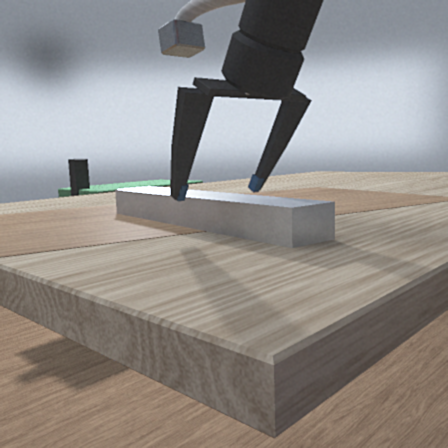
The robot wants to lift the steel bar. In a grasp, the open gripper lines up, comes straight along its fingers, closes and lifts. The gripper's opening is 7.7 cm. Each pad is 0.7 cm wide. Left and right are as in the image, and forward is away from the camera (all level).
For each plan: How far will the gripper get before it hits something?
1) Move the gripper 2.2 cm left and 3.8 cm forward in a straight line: All the way
